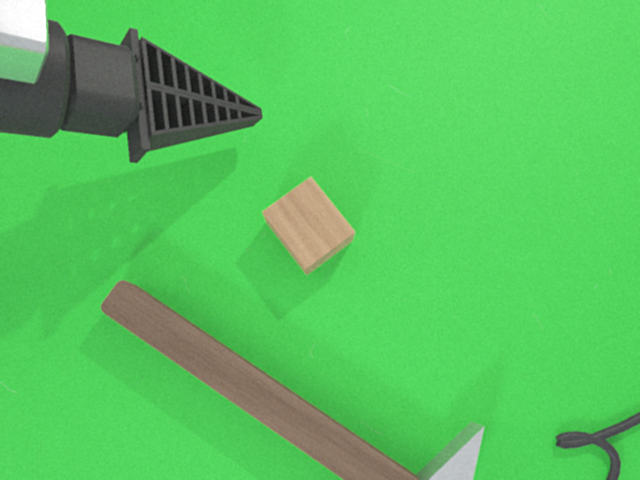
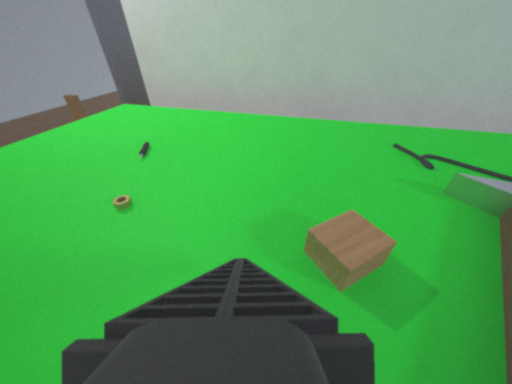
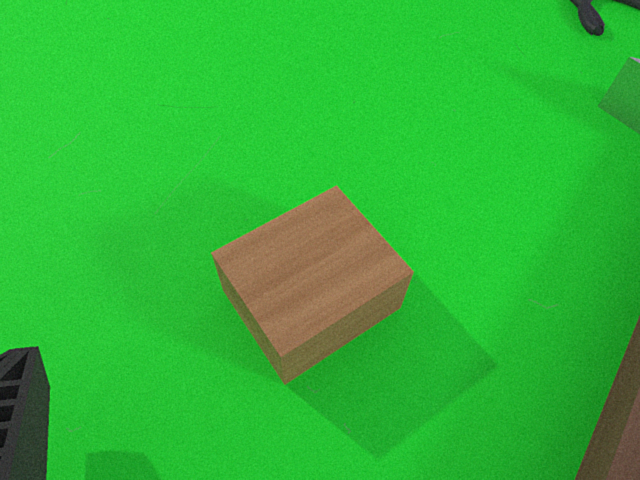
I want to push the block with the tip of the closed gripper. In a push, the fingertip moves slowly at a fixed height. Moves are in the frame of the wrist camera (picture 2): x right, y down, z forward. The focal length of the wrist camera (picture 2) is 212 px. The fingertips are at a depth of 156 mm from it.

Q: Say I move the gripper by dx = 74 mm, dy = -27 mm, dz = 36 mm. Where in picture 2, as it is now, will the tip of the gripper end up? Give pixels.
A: [325, 224]

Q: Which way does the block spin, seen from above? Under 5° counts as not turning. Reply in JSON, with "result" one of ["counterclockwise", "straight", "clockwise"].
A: {"result": "clockwise"}
